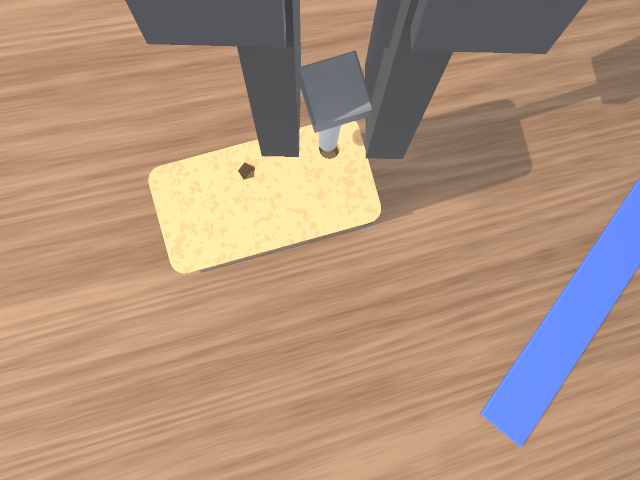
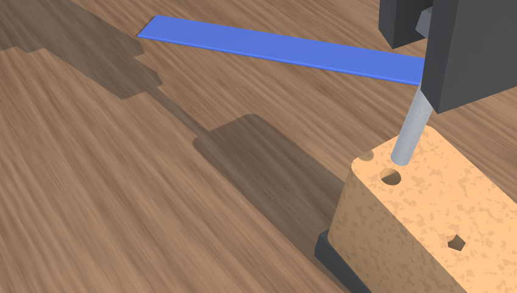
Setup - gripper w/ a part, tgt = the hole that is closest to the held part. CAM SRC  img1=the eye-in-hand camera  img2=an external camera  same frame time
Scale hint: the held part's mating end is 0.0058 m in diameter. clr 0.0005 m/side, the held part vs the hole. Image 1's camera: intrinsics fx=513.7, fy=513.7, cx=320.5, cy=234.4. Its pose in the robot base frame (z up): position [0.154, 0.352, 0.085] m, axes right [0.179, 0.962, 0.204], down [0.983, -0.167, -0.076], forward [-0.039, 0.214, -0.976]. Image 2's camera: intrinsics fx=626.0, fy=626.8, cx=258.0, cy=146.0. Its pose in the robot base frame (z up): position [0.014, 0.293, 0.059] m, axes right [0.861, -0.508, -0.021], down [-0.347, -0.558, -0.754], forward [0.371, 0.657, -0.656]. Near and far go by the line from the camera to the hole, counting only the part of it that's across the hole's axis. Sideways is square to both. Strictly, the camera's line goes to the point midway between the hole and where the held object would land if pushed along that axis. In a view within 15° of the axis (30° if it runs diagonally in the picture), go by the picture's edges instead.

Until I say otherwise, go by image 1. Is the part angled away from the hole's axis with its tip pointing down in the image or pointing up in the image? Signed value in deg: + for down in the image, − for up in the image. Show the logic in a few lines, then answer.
Tip at (327, 142)
50 mm back along its center line: (334, 93)
If it were straight, that would be at (334, 94)
The difference has a component of 0.6 px up in the image
At about 4.67 px/mm, that's 0.6 / 4.67 = 0.1 mm
Its tail end leans asin(0.1 / 50) = 0° that way
So: 0
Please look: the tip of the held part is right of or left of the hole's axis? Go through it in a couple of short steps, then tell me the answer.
Tip at (327, 142), hole at (329, 148)
Gap along the axis ≈ 10.2 mm
Pushed straight in, it lands at (326, 148)
Its miss has a component of 2.5 px left
Scale that way ≈ 3.03 px/mm
Offset = 2.5 / 3.03 = 0.8 mm
So: left
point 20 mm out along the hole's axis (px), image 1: (331, 135)
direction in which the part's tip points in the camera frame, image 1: [-0.02, 0.03, 1.00]
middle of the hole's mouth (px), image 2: (390, 176)
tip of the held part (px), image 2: (400, 158)
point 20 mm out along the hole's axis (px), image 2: (408, 135)
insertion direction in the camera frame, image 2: [-0.09, 0.64, 0.77]
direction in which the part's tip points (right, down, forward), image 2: [-0.09, 0.64, 0.77]
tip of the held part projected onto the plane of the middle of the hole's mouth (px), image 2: (391, 178)
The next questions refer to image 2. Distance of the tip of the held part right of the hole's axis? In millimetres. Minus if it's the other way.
0.5
